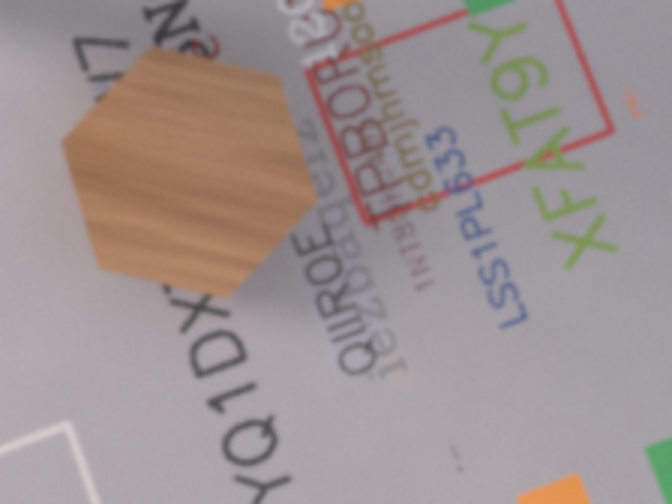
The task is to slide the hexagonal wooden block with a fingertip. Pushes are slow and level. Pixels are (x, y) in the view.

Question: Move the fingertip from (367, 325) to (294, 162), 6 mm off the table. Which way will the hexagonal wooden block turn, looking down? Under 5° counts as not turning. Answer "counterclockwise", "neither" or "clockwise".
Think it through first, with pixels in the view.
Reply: In the view, it goes mostly up.
The center of mass is at (189, 173).
The push's line passes right of the center of mass.
Pushing up, right of the center of mass, turns it counterclockwise.
Answer: counterclockwise
